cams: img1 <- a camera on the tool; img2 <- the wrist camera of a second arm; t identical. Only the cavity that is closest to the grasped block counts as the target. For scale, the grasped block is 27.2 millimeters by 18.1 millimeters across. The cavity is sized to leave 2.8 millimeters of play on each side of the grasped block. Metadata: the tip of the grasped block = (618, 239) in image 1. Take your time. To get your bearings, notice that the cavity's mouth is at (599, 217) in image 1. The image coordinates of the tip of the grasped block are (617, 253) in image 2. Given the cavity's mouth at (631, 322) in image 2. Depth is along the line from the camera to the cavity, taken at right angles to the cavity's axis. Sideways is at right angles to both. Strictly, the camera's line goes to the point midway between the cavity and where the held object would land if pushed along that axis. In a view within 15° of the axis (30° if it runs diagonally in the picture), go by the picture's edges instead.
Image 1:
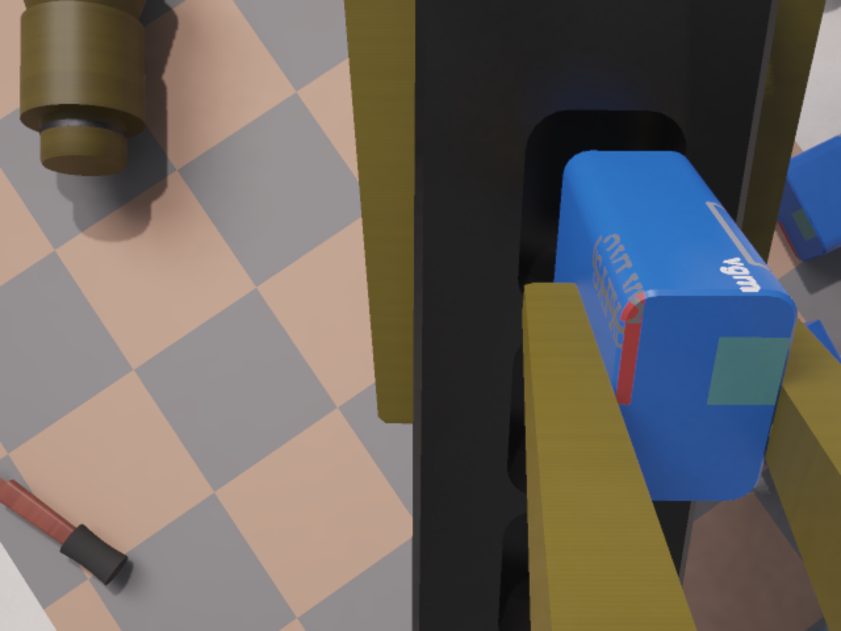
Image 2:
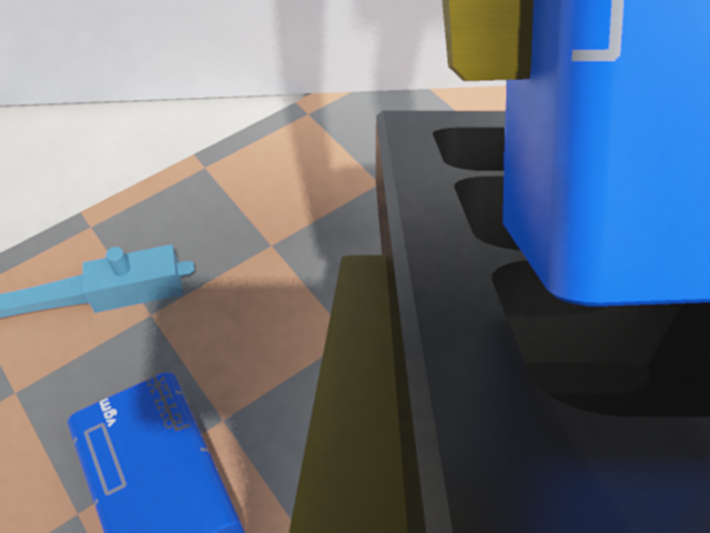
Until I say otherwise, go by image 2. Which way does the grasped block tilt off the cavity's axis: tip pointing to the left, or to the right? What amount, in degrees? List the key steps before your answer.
Tip at (617, 253)
20 mm back along its center line: (632, 34)
If it were straight, that would be at (647, 34)
The difference has a component of 14.7 px to the left
At about 12.25 px/mm, that's 14.7 / 12.25 = 1.2 mm
Its back end leans asin(1.2 / 20) = 3° that way, so its tip points to the right
Answer: right, 3°

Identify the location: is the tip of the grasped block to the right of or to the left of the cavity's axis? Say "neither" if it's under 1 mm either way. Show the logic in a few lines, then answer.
Tip at (617, 253), cavity at (631, 322)
Gap along the axis ≈ 6.9 mm
Pushed straight in, it lands at (608, 318)
Its miss has a component of 22.9 px to the left
Scale that way ≈ 10.81 px/mm
Offset = 22.9 / 10.81 = 2.1 mm
Answer: left

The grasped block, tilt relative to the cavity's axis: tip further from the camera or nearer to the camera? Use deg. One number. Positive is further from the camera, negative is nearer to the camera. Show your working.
Tip at (617, 253)
20 mm back along its center line: (632, 34)
If it were straight, that would be at (647, 34)
The difference has a component of 1.2 px further from the camera
At about 1.24 px/mm, that's 1.2 / 1.24 = 1.0 mm
Its back end leans asin(1.0 / 20) = 3° that way, so its tip points nearer to the camera
Answer: -3
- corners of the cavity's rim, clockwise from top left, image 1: (527, 108), (692, 111), (664, 316), (515, 313)
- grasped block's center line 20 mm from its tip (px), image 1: (648, 304)
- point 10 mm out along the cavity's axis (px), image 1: (609, 240)
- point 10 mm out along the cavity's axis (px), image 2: (645, 225)
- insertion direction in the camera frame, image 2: [0.00, 0.93, 0.38]
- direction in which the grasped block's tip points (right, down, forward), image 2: [0.04, 0.95, 0.32]
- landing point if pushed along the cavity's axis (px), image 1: (611, 223)

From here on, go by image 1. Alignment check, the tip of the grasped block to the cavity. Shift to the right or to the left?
left

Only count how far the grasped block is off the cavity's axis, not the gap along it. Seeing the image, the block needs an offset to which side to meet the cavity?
The left
